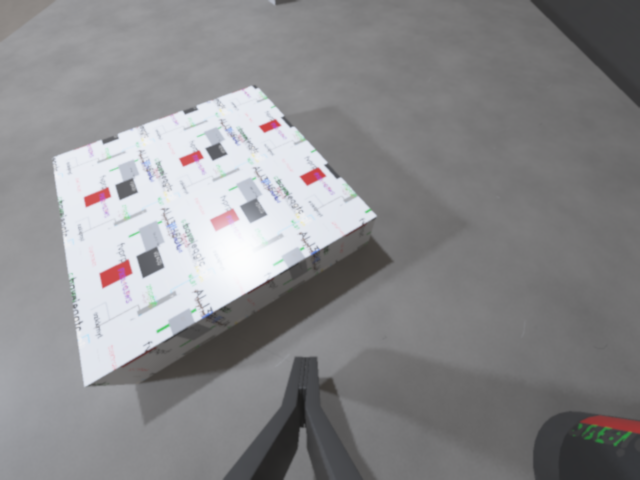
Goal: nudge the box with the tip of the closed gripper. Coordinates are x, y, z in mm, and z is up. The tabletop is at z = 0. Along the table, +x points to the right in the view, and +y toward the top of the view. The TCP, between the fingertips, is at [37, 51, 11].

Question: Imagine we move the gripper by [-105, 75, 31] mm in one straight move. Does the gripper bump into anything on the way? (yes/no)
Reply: yes

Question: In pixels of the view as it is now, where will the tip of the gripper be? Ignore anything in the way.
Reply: [120, 222]

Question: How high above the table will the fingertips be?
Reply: 42 mm

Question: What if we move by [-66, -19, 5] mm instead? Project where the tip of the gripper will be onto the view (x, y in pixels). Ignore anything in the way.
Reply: [164, 419]

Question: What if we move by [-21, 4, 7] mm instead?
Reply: [264, 365]

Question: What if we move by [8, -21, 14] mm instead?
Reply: [321, 431]

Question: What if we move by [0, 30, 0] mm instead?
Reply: [307, 314]
